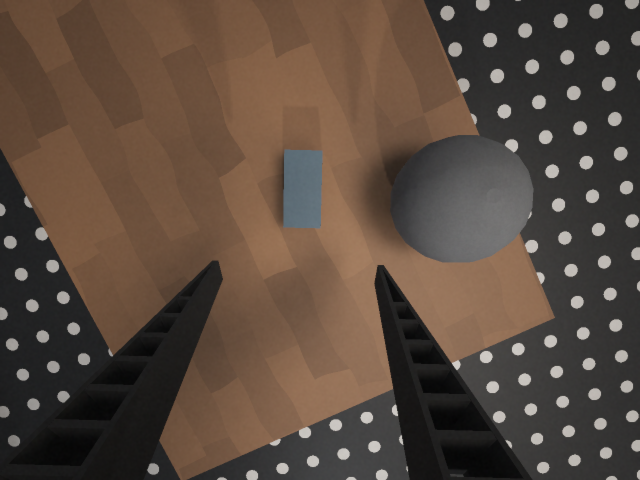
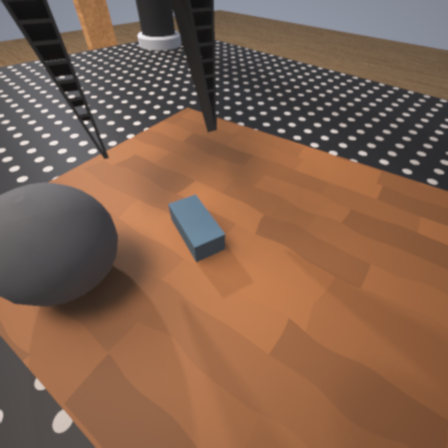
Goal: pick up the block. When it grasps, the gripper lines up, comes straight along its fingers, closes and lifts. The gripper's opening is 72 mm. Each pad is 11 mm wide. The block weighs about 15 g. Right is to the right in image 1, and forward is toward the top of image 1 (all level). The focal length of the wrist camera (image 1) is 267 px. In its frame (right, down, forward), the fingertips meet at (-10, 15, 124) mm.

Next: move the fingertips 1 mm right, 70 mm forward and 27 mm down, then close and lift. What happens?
The fingers miss it, and close on air.

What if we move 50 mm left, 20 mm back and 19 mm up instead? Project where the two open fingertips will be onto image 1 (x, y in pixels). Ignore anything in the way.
(79, 327) and (259, 331)
